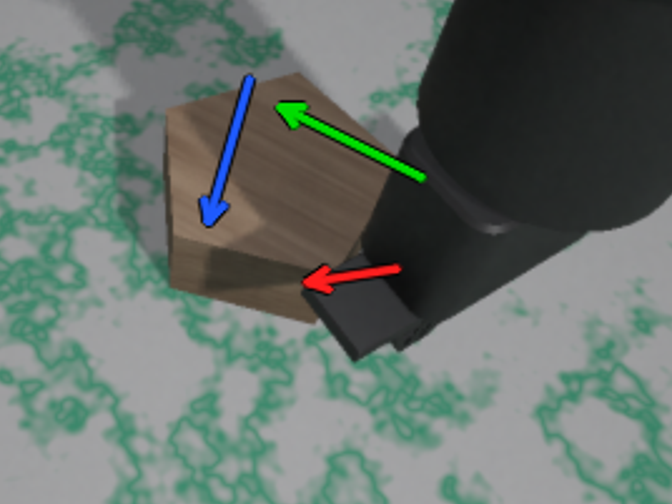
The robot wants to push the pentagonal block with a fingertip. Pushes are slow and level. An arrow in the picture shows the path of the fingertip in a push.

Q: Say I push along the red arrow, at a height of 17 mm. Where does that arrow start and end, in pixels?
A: From (396, 268) to (307, 282)

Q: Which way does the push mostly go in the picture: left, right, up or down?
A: left

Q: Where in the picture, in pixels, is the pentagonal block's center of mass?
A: (268, 196)

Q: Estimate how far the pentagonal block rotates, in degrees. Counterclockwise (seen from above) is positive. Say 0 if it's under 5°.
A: -19
